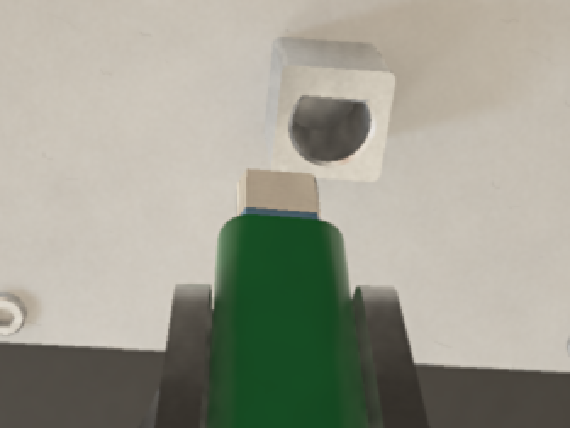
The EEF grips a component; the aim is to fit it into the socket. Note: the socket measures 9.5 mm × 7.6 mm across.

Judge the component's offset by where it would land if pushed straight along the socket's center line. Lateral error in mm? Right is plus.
-8.0 mm
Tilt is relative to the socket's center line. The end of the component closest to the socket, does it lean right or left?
It leans right.
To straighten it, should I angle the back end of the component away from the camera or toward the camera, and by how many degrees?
Toward the camera, 7 degrees
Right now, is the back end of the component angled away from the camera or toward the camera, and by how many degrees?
Away from the camera, 7 degrees
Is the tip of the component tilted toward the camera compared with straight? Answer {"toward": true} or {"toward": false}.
{"toward": true}
